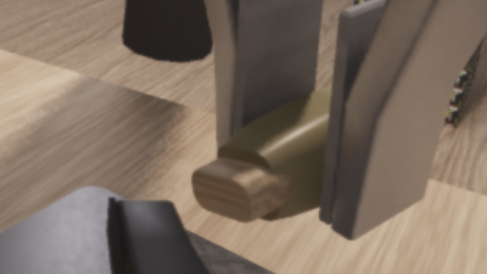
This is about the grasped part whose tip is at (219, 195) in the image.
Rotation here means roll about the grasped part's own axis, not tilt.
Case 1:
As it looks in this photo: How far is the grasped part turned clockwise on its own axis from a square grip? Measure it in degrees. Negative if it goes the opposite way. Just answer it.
-17

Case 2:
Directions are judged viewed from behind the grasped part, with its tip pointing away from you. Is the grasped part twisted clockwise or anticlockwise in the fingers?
Clockwise
